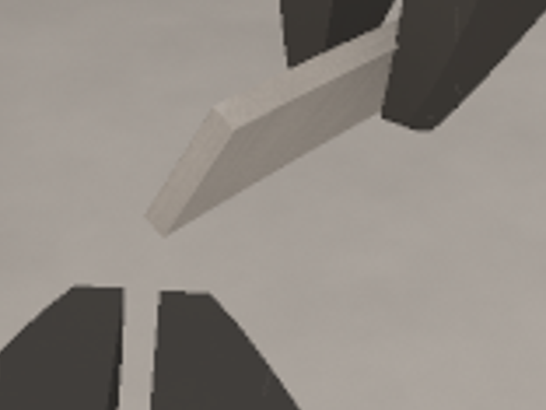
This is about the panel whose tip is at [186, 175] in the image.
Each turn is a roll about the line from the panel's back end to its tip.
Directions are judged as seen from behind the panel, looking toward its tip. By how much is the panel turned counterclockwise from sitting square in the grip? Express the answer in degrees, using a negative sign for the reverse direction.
31

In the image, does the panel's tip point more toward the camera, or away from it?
toward

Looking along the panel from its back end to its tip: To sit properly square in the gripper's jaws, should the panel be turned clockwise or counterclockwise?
clockwise

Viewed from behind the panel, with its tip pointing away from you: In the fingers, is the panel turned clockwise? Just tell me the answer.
no

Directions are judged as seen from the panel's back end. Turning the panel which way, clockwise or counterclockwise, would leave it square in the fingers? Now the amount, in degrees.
clockwise, 31°
